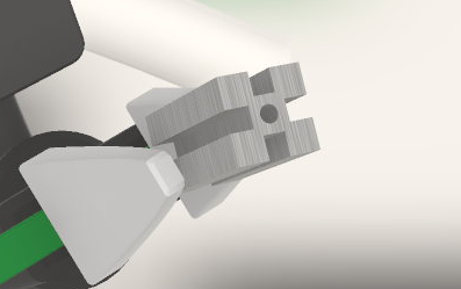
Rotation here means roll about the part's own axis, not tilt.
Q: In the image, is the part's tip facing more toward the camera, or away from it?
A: Toward

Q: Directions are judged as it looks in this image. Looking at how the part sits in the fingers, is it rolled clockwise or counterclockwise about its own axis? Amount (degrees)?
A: 18.4° clockwise

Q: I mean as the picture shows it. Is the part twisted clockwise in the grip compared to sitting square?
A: Yes
